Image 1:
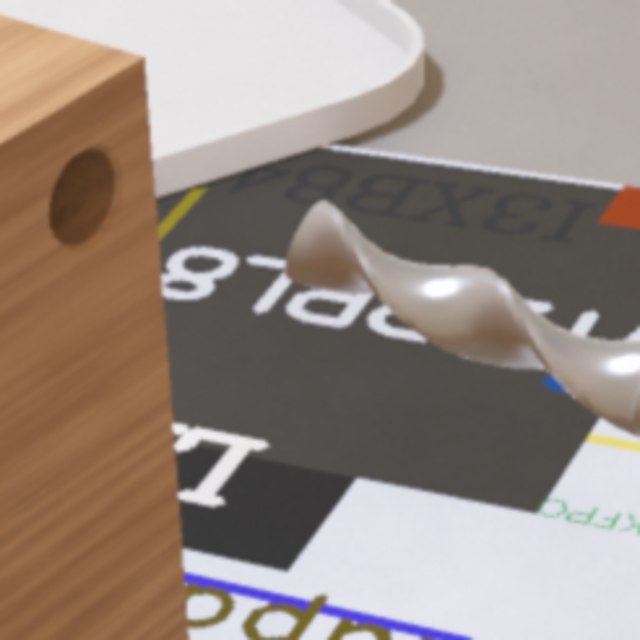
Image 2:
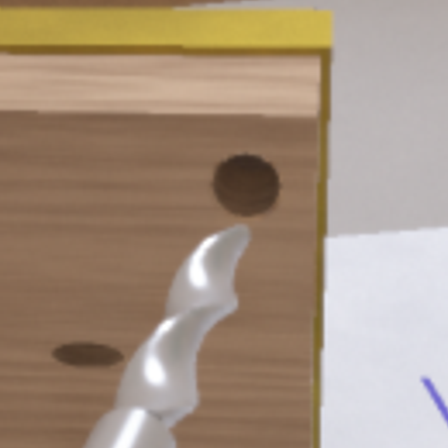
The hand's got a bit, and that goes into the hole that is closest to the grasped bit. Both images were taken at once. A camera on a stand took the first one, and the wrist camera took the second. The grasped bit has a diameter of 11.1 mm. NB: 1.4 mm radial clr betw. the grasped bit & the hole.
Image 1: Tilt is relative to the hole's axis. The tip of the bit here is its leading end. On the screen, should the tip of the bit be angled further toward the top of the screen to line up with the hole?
No

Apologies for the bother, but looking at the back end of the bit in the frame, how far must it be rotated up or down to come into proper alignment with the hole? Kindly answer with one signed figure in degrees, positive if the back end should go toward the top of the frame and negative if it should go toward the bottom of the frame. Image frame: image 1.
+4°

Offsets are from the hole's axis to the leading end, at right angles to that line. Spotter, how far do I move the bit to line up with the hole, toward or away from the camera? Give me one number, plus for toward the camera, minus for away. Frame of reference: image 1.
-3.3 mm

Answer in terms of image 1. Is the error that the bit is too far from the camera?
No

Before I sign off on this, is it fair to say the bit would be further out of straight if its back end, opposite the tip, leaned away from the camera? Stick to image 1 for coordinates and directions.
No

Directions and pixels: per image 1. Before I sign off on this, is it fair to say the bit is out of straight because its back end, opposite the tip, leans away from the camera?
No

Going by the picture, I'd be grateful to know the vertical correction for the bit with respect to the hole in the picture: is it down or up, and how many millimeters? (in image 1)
Down, 4.2 mm
